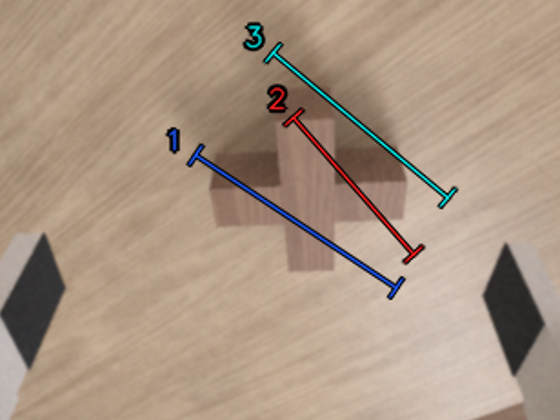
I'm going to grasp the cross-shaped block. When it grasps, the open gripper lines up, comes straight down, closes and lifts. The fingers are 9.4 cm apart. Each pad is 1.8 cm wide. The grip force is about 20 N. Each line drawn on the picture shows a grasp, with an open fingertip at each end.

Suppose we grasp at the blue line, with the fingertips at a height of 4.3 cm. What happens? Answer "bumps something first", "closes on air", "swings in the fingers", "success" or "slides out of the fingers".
closes on air
